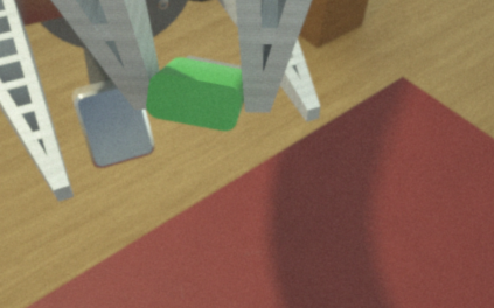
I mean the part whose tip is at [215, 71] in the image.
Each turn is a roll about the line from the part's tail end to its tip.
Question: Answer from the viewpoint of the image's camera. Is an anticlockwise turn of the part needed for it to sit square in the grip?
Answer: yes
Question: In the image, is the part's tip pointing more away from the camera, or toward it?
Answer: away
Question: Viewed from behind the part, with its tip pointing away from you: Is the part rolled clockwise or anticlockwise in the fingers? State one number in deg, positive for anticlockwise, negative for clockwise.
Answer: -10
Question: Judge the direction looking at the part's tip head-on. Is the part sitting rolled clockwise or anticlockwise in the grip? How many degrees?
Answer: anticlockwise, 10°
